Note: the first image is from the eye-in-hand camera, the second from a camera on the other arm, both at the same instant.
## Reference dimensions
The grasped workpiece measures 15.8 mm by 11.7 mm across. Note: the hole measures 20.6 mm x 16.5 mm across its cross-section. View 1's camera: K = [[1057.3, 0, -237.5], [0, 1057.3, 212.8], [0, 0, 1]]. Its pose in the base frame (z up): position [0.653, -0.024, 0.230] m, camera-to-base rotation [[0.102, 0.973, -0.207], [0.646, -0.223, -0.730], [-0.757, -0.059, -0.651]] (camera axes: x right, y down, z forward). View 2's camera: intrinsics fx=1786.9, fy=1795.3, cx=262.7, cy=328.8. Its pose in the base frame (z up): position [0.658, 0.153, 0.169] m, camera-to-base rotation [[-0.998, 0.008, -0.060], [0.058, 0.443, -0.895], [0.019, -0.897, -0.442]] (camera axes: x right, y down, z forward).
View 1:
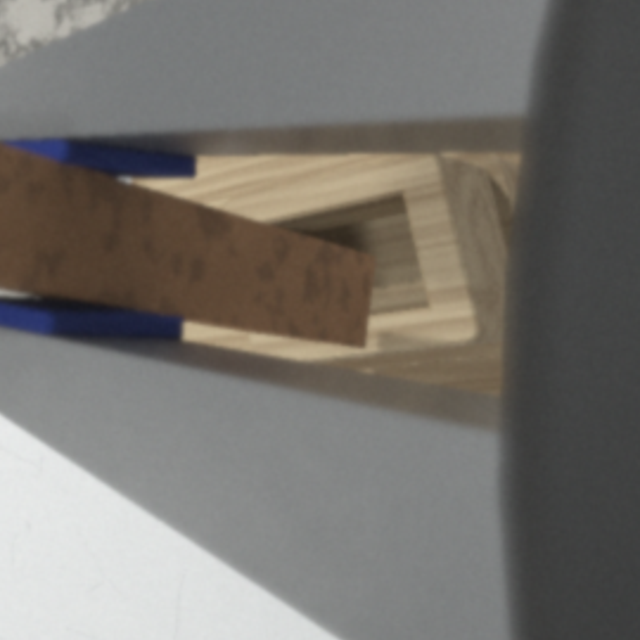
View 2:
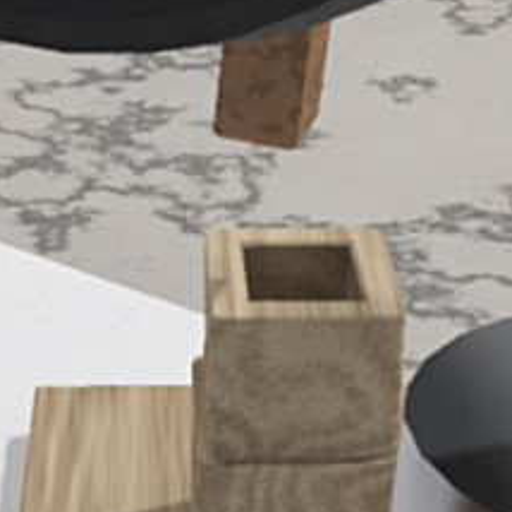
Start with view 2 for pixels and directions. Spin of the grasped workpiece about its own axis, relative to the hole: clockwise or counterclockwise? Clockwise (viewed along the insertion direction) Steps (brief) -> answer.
Across its leading end, its midline runs from [231, 123] to [300, 136]
Matched to the hole, that would run from [230, 126] to [300, 133]
So it's rolled about 16° clockwise
Answer: Clockwise

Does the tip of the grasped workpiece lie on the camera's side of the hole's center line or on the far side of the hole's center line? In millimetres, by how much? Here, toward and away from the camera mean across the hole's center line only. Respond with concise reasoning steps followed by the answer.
View 2: leading end at [265, 129], hole at [301, 269]
View 1: leading end at [310, 296], hole at [339, 263]
Let g be the gap along the axis, d the offset away from view 2's camera, and s the offset to the right in view 2
s ≈ -5.6 mm
In view 2 it looks 19.3 mm out along the axis: 0.91 g + 0.41 d = 19.3
In view 1 it looks 3.2 mm out along the axis: 0.35 g + 0.92 d + 0.17 s = 3.2
Solving: g = 23.1 mm, d = -4.3 mm
Answer: 4.3 mm to the camera's side

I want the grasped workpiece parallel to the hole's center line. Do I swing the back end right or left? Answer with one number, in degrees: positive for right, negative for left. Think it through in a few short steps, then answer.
Leading end at [265, 129]
10 mm back along its center line: [274, 60]
If it were straight, that would be at [267, 60]
The difference has a component of 7.4 px right
At about 7.29 px/mm, that's 7.4 / 7.29 = 1.0 mm
Its back end leans asin(1.0 / 10) = 6° that way, so its leading end points left
Answer: -6

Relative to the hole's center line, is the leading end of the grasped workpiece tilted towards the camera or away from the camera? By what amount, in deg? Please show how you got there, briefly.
Leading end at [265, 129]
10 mm back along its center line: [274, 60]
If it were straight, that would be at [267, 60]
The difference has a component of 0.7 px away from the camera
At about 2.26 px/mm, that's 0.7 / 2.26 = 0.3 mm
Its back end leans asin(0.3 / 10) = 2° that way, so its leading end points towards the camera
Answer: 2° towards
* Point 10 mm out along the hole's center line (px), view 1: [311, 261]
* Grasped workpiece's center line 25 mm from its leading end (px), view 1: [212, 274]
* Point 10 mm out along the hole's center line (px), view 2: [302, 206]
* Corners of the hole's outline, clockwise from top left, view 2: [241, 242], [349, 241], [364, 299], [248, 300]
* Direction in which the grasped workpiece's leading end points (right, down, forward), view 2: [-0.12, 0.90, 0.41]
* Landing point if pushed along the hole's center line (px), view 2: [262, 281]
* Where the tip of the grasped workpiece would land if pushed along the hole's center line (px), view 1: [376, 297]

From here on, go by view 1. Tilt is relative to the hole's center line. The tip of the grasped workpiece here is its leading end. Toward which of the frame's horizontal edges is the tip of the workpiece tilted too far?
Toward the bottom edge

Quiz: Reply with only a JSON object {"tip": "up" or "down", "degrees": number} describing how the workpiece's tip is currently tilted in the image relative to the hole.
{"tip": "down", "degrees": 5}
